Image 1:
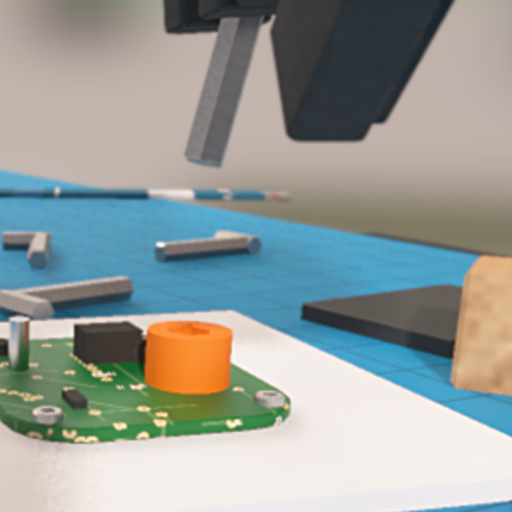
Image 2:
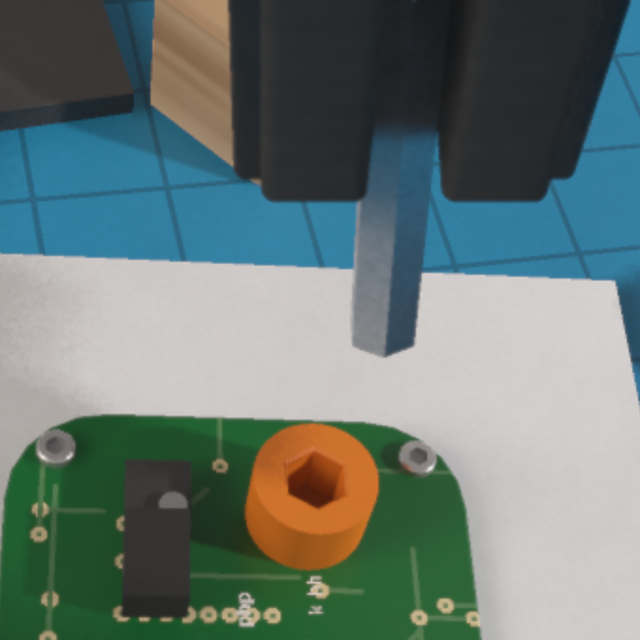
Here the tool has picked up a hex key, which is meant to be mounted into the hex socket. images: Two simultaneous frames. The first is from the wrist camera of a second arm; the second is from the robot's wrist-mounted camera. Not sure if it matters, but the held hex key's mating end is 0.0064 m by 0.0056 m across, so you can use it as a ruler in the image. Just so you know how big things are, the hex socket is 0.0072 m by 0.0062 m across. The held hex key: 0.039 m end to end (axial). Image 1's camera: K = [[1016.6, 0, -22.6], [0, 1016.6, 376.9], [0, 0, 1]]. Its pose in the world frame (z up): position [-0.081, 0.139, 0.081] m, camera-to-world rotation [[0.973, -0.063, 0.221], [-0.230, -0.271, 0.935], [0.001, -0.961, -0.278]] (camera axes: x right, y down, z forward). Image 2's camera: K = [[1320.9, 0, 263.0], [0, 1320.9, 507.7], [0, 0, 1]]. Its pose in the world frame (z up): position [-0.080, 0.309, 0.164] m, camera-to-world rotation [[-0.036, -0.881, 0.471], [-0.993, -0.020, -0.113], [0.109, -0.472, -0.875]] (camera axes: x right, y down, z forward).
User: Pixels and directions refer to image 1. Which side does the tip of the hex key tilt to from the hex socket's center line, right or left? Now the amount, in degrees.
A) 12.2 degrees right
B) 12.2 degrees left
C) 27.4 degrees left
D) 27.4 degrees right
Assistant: B
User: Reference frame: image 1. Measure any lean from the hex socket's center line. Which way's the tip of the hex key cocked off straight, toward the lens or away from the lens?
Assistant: Toward
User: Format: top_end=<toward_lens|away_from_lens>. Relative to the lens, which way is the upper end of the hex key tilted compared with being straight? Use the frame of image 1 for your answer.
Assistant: top_end=away_from_lens
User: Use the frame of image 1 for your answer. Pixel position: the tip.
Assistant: [202, 163]
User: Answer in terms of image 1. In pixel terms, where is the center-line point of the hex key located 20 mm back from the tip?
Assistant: [238, 31]
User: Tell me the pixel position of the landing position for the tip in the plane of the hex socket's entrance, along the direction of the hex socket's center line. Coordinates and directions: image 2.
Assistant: [335, 483]
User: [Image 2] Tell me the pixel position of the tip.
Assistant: [381, 338]
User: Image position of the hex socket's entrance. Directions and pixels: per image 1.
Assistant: [189, 329]
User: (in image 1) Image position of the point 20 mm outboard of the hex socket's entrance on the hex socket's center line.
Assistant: [197, 205]
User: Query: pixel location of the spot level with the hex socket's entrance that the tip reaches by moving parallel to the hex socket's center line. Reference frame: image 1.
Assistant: [191, 332]
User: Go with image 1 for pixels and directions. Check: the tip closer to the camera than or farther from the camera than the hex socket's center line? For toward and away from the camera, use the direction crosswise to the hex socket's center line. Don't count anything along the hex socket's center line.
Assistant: Closer
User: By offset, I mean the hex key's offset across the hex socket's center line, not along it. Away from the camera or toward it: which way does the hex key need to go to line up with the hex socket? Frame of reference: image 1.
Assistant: away
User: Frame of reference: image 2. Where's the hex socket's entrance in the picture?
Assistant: [316, 477]
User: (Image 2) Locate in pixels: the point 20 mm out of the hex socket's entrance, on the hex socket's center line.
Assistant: [346, 373]
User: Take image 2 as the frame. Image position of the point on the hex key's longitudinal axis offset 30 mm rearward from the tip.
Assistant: [407, 16]
